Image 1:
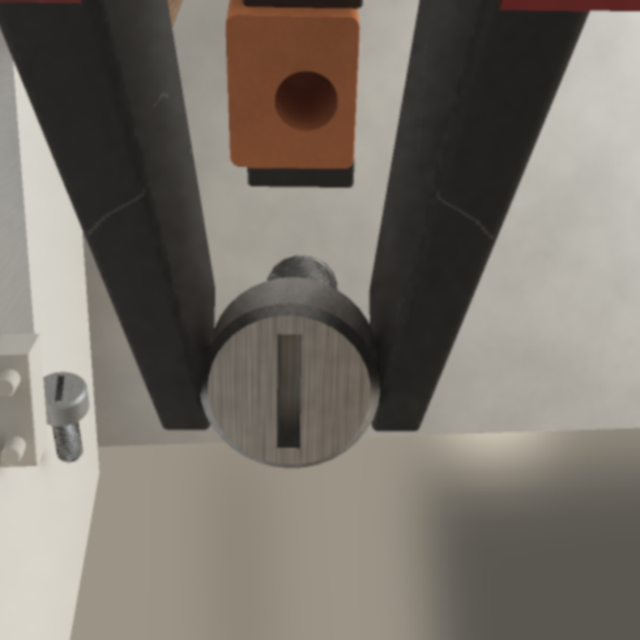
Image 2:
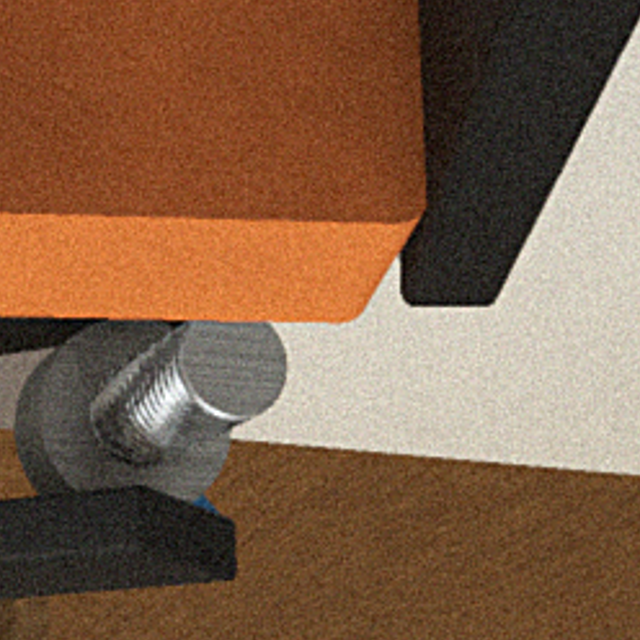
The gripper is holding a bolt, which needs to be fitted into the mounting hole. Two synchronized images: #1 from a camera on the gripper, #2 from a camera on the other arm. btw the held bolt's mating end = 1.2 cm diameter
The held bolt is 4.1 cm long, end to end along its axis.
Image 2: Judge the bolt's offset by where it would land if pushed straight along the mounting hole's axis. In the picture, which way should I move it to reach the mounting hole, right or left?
left
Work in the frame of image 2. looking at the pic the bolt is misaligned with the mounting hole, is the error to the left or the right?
to the right
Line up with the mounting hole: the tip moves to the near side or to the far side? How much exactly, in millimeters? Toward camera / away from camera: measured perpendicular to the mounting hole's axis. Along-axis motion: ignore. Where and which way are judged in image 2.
Near side, 4 mm
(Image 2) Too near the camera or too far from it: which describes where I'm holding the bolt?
Too far from it.
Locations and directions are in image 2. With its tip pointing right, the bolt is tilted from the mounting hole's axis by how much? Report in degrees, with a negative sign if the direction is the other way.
+15
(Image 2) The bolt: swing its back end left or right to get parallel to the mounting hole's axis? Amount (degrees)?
Right, 15°
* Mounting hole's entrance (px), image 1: (306, 101)
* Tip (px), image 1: (301, 288)
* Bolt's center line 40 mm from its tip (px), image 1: (289, 388)
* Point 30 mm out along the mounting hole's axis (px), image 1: (306, 173)
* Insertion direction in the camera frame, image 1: [-0.01, -0.62, 0.78]
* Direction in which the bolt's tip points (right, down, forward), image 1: [0.03, -0.39, 0.92]
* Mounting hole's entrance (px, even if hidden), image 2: (176, 194)
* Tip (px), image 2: (235, 361)
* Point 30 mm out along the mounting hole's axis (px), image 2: (147, 307)
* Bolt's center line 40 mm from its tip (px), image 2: (108, 431)
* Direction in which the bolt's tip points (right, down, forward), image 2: [0.34, -0.28, -0.90]
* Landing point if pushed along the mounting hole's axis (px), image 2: (308, 189)
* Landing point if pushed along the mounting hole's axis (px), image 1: (301, 149)
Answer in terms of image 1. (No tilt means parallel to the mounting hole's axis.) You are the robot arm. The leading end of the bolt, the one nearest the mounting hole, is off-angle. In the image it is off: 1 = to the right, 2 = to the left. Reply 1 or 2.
1
